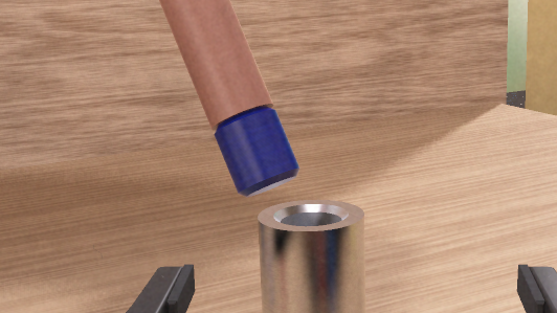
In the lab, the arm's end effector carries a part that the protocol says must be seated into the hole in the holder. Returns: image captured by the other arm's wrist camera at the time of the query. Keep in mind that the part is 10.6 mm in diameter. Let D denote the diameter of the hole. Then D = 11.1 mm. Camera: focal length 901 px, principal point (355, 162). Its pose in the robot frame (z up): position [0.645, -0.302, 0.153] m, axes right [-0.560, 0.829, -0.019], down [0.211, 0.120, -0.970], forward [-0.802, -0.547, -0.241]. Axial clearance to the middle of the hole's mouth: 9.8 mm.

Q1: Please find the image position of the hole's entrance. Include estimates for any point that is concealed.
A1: (311, 214)

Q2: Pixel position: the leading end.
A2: (271, 186)

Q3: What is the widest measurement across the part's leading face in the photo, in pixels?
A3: 54

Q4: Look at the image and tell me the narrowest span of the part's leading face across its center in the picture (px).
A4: 4

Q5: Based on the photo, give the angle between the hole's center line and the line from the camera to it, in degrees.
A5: 73

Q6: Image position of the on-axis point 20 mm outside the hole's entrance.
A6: (307, 104)

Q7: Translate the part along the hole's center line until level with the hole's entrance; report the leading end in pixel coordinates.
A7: (274, 245)

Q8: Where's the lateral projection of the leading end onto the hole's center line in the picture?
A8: (309, 161)

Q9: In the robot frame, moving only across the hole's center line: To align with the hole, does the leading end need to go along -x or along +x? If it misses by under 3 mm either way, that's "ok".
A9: -x

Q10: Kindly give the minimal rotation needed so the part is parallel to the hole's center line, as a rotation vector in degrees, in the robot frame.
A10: [-28, 2, 0]

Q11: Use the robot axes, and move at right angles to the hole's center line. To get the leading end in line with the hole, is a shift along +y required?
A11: no

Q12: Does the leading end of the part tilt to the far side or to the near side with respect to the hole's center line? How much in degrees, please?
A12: 20 degrees to the near side

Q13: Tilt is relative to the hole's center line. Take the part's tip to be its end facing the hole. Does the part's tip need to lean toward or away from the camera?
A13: It needs to lean away from the camera.

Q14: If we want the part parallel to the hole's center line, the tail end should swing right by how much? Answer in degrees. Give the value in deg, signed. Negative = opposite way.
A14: +20

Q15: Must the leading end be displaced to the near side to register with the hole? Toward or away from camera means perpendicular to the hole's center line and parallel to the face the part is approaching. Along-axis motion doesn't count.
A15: no

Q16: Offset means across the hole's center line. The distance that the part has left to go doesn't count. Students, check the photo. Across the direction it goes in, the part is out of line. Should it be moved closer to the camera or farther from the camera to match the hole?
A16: Farther

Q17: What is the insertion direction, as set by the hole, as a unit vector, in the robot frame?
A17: [0.00, 0.00, -1.00]

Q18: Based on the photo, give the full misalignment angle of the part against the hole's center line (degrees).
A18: 28
